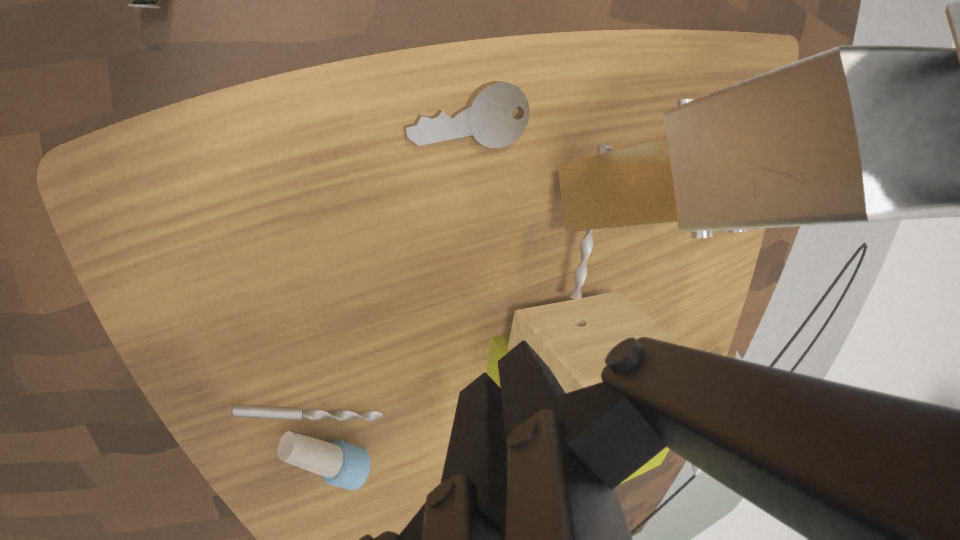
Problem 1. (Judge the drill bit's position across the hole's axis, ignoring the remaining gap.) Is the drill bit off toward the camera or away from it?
away
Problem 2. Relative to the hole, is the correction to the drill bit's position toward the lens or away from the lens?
Toward the lens
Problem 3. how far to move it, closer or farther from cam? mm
closer, 7.0 mm
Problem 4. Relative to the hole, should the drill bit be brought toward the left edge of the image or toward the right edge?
It should be brought toward the right edge.
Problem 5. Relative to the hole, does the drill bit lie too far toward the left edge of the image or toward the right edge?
It lies too far toward the left edge.
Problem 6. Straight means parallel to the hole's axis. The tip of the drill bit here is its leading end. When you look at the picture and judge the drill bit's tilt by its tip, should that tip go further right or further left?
The tip should go further left.
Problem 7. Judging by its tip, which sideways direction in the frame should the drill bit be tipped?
Left
